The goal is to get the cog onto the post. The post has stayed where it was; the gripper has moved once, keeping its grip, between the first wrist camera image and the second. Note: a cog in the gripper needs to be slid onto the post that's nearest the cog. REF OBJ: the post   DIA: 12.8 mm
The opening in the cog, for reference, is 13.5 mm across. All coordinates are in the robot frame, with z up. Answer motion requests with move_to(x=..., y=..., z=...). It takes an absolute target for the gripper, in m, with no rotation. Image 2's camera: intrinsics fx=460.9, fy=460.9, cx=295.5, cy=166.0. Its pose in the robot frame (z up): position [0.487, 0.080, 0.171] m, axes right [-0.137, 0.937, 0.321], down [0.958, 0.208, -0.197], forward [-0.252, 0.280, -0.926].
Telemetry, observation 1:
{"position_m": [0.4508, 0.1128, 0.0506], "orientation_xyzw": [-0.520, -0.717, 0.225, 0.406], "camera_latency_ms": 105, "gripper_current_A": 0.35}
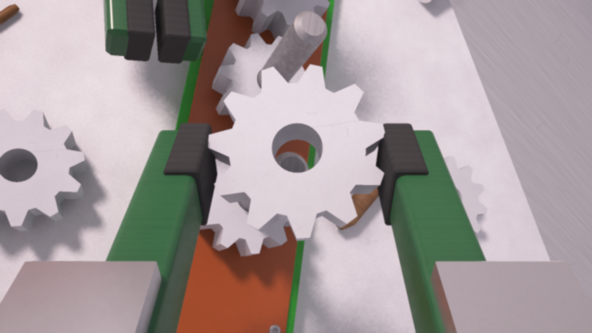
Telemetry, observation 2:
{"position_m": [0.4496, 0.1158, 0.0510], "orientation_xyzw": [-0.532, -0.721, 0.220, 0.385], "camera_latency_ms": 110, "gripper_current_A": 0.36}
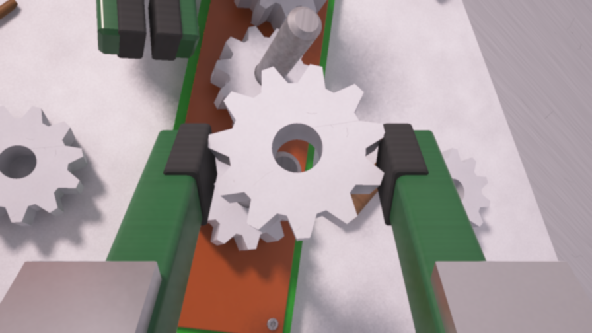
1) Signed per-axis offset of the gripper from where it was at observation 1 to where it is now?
[-0.0012, 0.0030, 0.0004]
